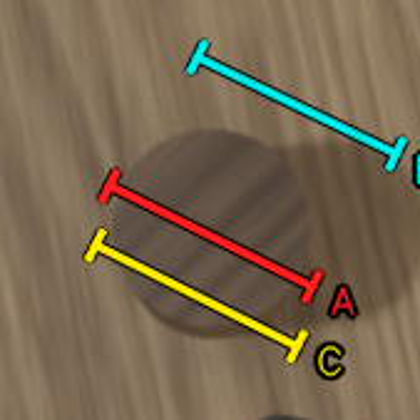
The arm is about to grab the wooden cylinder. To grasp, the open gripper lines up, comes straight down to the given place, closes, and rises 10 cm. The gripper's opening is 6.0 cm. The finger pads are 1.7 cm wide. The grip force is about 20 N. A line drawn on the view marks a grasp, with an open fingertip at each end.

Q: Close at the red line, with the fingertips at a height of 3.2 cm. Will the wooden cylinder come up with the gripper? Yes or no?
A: Yes
